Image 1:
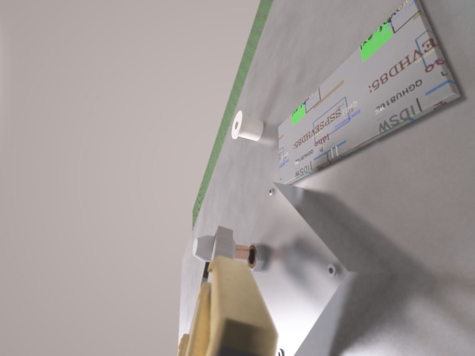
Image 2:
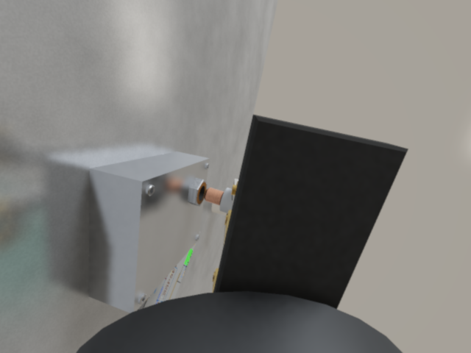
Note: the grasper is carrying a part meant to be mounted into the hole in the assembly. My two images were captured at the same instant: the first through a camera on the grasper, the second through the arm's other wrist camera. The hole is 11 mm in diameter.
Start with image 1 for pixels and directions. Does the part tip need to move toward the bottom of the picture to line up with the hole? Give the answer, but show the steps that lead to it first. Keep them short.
Tip at (248, 252), hole at (251, 256)
Gap along the axis ≈ 2.4 mm
Pushed straight in, it lands at (250, 253)
Its miss has a component of 3.4 px toward the top of the picture
Scale that way ≈ 1.43 px/mm
Offset = 3.4 / 1.43 = 2.4 mm
Final answer: yes
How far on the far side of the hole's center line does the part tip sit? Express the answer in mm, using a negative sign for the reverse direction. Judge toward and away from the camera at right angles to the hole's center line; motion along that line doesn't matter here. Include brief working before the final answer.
Image 1: tip at (248, 252), hole at (251, 256)
Image 2: tip at (206, 193), hole at (201, 193)
Let g be the gap along the axis, d the offset away from image 1's camera, and s the offset downward in image 1
s ≈ -2.3 mm
In image 1 it looks 2.8 mm out along the axis: 0.9 g + 0.43 d = 2.8
In image 2 it looks -0.4 mm across the axis (down is positive): -0.9 d - 0.44 s = -0.4
Solving: g = 2.4 mm, d = 1.6 mm
Final answer: 1.6
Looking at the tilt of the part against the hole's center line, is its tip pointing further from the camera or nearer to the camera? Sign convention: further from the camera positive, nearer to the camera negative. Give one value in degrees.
3
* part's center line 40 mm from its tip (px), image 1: (195, 246)
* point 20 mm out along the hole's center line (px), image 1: (226, 254)
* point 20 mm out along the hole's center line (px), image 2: (228, 199)
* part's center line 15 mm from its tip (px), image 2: (225, 199)
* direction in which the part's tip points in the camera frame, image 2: [-0.94, -0.27, 0.21]
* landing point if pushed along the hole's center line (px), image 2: (203, 193)
